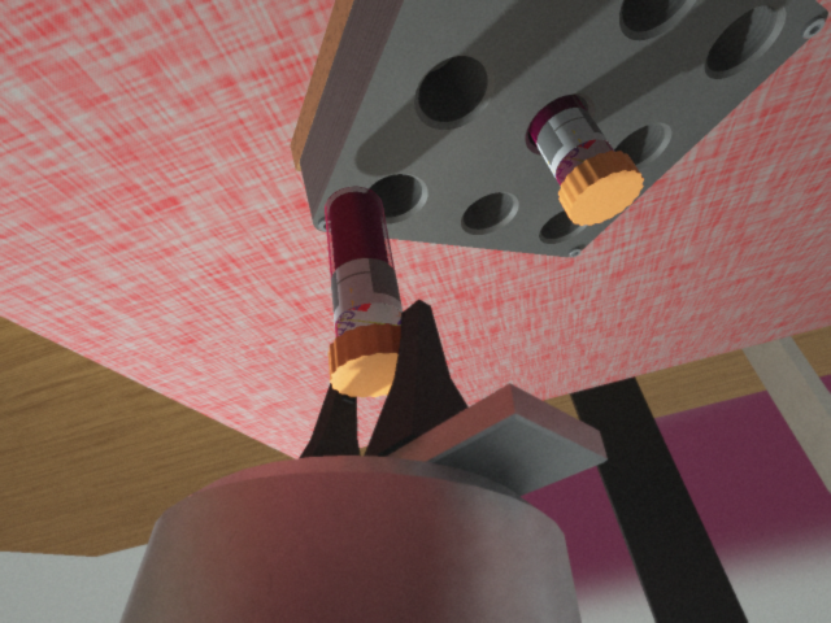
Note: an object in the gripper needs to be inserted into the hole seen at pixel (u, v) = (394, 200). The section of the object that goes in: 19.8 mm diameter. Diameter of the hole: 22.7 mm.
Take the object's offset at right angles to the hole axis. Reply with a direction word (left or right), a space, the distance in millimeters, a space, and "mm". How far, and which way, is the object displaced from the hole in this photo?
left 14.9 mm

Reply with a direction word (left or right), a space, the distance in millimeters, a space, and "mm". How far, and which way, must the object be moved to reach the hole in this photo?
right 14.9 mm

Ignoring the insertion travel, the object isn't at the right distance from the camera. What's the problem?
It's too close to the camera.

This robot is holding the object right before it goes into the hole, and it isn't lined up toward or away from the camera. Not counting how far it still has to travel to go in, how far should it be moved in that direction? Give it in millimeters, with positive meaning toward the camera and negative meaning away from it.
-14.6 mm

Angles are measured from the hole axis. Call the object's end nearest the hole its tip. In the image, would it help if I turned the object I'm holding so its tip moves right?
No

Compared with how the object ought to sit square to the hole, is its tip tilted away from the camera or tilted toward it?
Away from the camera

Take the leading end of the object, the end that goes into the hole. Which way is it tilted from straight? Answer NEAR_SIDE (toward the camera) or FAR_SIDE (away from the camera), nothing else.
FAR_SIDE

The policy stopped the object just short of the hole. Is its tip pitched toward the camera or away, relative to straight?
Its tip is pitched away from the camera.
